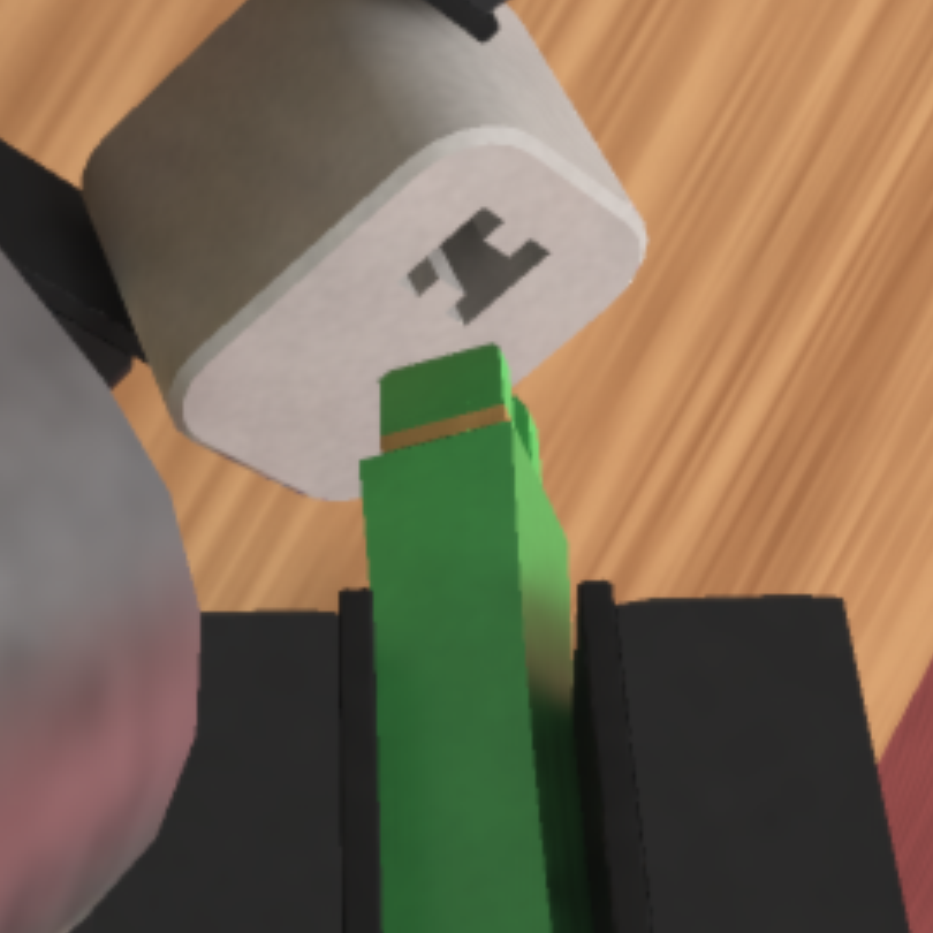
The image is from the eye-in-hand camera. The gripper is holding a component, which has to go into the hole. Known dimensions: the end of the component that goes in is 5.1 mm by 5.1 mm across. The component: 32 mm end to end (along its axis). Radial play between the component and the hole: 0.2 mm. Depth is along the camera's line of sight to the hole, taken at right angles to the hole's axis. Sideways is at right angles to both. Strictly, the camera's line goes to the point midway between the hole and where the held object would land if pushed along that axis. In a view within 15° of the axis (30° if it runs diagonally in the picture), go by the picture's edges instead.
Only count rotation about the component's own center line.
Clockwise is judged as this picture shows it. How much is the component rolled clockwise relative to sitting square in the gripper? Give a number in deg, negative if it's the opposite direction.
-18
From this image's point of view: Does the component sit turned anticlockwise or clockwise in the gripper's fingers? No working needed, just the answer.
Anticlockwise
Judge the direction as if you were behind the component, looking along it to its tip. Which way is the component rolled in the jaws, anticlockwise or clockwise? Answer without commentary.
Anticlockwise
